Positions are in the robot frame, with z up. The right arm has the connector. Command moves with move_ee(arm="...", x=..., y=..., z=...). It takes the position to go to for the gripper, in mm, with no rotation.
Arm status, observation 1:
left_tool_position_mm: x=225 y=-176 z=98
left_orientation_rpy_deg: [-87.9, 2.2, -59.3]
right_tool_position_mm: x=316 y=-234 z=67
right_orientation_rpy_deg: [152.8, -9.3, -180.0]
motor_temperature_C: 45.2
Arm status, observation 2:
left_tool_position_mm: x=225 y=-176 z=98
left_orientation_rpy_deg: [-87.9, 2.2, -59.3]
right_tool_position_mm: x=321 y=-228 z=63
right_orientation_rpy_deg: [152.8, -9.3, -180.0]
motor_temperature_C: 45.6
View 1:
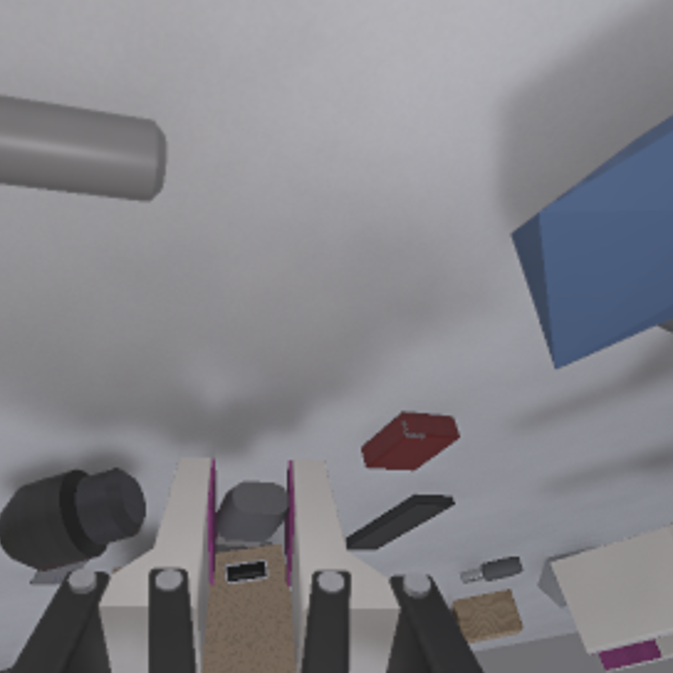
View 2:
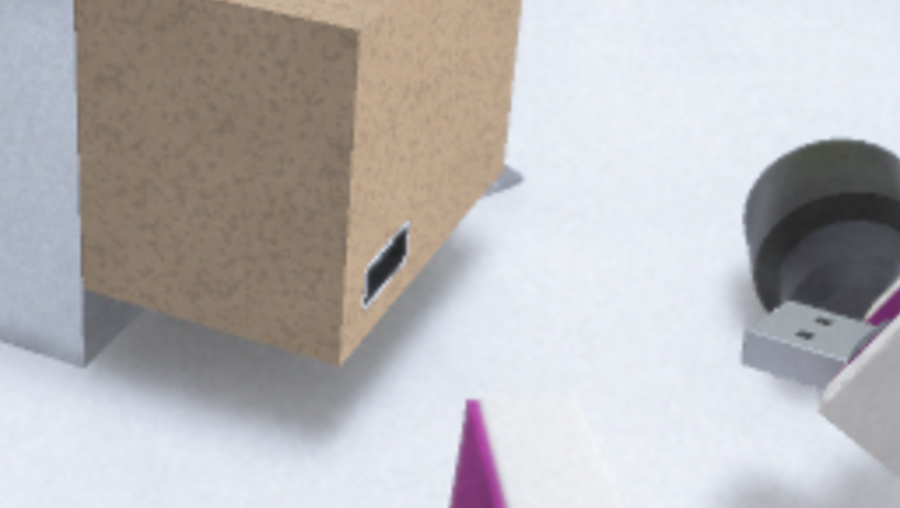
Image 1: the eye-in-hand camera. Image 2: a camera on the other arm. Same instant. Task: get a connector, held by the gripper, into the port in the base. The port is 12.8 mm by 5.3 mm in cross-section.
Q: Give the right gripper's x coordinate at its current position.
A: 321

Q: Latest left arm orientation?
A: [-87.9, 2.2, -59.3]
